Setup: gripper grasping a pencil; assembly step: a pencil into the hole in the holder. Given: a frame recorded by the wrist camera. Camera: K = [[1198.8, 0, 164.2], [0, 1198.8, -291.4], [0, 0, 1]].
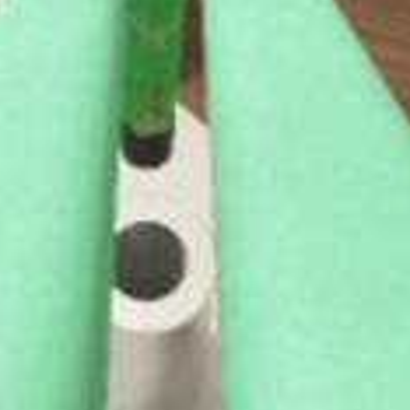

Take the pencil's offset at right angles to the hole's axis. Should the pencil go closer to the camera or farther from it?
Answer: Farther

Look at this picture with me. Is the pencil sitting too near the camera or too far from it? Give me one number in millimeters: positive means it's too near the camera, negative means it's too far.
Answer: +3.0 mm

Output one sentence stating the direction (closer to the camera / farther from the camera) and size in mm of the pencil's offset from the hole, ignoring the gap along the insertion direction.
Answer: The pencil is 3.0 mm closer to the camera.
